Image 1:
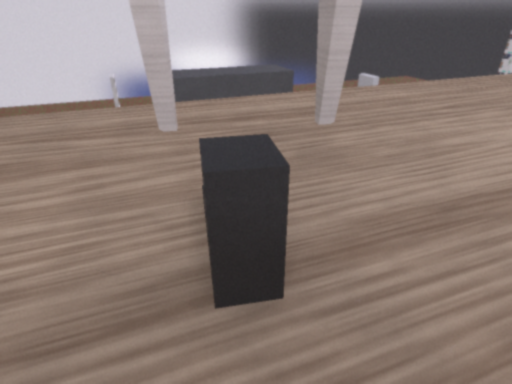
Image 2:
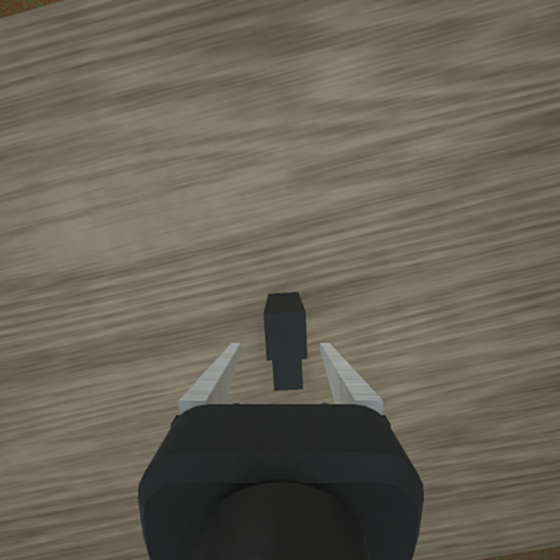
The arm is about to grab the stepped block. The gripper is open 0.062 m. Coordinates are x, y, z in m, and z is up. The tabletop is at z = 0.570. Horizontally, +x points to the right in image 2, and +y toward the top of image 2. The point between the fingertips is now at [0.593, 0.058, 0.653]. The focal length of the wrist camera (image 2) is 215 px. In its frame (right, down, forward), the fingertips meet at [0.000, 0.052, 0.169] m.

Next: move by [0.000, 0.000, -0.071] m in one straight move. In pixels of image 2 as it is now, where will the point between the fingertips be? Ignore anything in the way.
[280, 315]

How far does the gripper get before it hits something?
All the way
